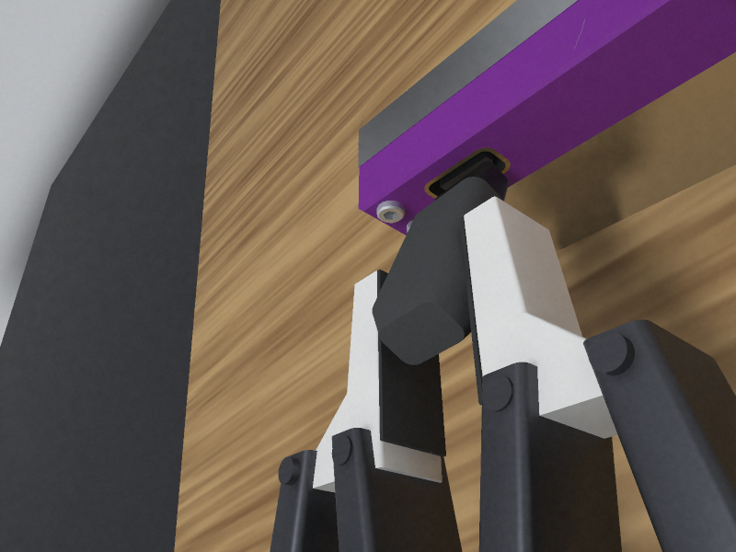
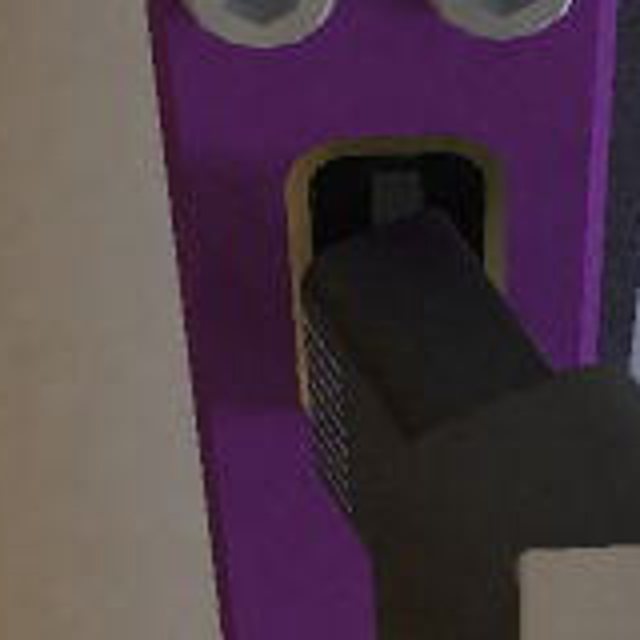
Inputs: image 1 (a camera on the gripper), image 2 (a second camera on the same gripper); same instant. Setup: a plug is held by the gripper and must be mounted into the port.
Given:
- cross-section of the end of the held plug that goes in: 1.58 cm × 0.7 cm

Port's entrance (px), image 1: (466,177)
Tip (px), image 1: (470,192)
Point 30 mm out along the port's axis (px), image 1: (479,302)
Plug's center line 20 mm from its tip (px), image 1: (452,243)
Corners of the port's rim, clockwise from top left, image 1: (425,188), (485,148), (509,165), (448,203)
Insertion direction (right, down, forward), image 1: [0.01, -0.85, 0.53]
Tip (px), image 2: (377,348)
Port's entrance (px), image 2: (399,292)
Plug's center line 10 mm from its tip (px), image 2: (486,511)
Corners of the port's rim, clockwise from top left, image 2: (305,156), (485,149), (482,414), (322,420)
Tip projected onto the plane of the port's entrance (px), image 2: (375,292)
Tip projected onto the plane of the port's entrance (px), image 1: (469,179)

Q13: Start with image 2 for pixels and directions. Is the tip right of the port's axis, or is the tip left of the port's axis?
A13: Left

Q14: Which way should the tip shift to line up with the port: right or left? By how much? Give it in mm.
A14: 1.0 mm right

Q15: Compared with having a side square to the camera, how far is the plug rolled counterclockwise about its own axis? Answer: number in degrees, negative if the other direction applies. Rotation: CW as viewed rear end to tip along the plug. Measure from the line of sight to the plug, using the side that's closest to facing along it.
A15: -19

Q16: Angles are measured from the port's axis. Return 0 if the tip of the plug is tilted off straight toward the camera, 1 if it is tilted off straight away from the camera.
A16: 0

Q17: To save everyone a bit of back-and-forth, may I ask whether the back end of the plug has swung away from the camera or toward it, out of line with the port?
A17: Away

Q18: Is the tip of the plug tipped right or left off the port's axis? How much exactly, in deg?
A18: 26° left

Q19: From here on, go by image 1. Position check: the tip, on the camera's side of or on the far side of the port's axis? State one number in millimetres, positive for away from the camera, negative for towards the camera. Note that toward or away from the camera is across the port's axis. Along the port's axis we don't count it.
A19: +0.9

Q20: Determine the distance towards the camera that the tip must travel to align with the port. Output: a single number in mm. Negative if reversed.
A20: +0.9

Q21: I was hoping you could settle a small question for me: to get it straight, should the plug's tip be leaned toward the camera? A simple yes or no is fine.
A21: Yes

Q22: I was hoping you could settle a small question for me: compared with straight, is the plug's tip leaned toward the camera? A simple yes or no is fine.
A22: No
